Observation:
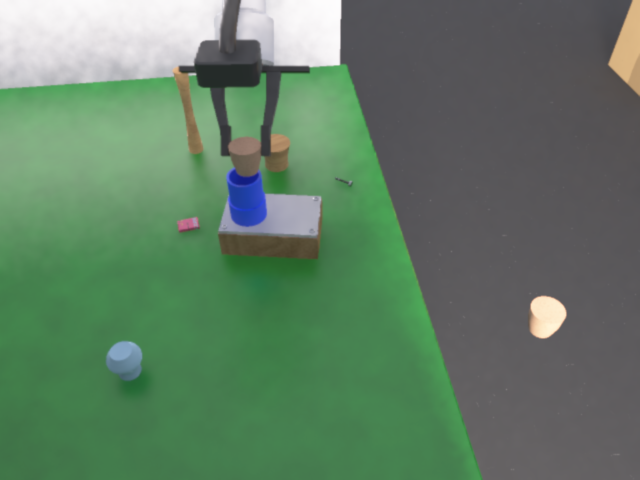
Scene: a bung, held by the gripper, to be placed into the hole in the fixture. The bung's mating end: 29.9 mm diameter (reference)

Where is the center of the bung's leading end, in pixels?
(247,169)
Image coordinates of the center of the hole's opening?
(243,175)
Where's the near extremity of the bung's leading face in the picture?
(248,176)
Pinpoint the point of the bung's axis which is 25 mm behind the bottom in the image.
(245,149)
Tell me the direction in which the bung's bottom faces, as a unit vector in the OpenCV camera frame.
[0.00, 0.74, 0.67]
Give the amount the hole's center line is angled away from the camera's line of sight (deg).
50.9°
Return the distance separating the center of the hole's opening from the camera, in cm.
58.6 cm
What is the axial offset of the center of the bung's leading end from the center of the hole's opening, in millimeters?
7.3 mm
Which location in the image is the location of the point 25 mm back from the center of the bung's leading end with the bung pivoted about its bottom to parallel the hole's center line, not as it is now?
(244,149)
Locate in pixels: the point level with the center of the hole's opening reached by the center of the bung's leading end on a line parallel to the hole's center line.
(248,175)
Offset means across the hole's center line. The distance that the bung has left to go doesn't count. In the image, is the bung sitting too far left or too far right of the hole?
Right
